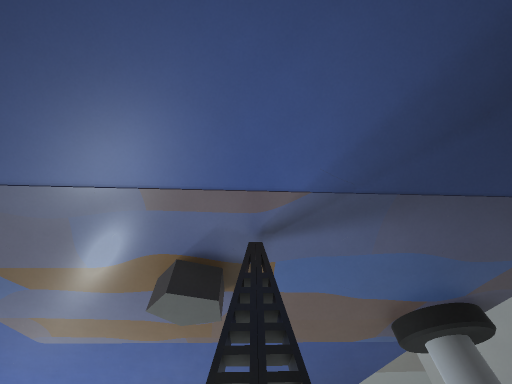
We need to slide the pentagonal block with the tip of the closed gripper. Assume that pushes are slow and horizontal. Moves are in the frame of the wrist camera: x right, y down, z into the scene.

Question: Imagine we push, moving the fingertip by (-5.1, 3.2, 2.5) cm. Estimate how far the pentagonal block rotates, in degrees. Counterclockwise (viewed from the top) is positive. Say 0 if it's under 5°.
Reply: 21

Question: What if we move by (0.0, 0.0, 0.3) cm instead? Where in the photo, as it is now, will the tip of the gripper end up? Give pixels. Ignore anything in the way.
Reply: (255, 244)

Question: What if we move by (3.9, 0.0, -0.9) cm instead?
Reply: (319, 249)
